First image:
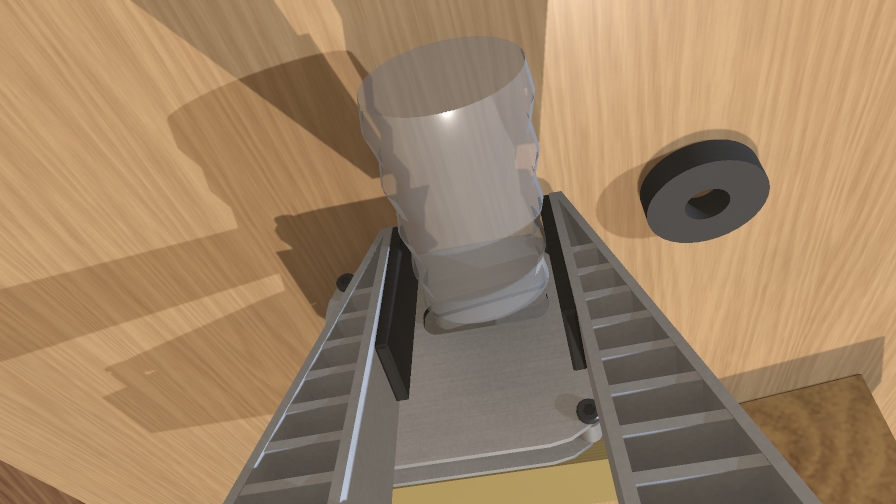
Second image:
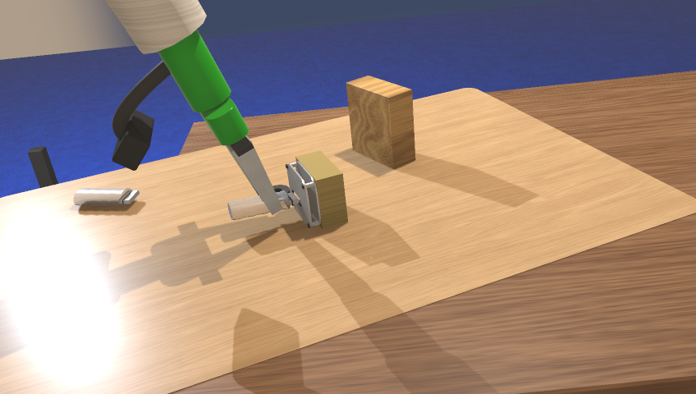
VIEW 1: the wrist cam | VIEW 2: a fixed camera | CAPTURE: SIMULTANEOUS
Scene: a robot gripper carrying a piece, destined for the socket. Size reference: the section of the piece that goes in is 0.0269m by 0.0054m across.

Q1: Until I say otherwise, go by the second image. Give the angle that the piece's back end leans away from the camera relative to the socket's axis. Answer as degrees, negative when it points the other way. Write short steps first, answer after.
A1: If it were straight, the piece would be seen about 78° from end-on
It's seen about 78° from end-on
Its back end leans 78 - 78 = 0°
Final answer: 0

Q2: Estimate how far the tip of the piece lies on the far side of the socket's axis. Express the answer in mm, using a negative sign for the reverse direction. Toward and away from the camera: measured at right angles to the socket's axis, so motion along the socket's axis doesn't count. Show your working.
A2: The second image: leading end at (295, 197), socket at (296, 198)
The first image: leading end at (491, 307), socket at (485, 310)
Let g be the gap along the axis, d the offset away from the second image's camera, and s the offset downward in the second image
s ≈ -0.7 mm
In the second image it looks 0.9 mm out along the axis: 0.98 g + 0.22 d = 0.9
In the first image it looks 1.6 mm across the axis (right is positive): 0.94 d - 0.34 s = 1.6
Solving: g = 0.6 mm, d = 1.4 mm
Final answer: 1.4

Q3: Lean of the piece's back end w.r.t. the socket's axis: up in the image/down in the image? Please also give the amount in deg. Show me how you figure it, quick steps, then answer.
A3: Leading end at (295, 197)
50 mm back along its center line: (249, 207)
If it were straight, that would be at (250, 210)
The difference has a component of 2.8 px up in the image
At about 0.96 px/mm, that's 2.8 / 0.96 = 2.9 mm
Its back end leans asin(2.9 / 50) = 3° that way, so its leading end points down in the image
Final answer: 3° up

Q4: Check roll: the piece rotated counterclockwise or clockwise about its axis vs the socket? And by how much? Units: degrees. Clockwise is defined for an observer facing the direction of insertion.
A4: 9° counterclockwise

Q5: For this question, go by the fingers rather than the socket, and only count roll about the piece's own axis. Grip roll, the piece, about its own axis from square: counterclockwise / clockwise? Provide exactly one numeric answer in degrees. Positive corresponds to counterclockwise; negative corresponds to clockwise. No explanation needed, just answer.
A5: 8
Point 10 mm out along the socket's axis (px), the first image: (478, 286)
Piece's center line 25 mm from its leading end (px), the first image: (477, 246)
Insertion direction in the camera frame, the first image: [0.21, 0.61, 0.77]
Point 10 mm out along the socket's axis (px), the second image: (287, 200)
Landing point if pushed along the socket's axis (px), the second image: (296, 197)
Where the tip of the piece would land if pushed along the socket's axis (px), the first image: (491, 309)
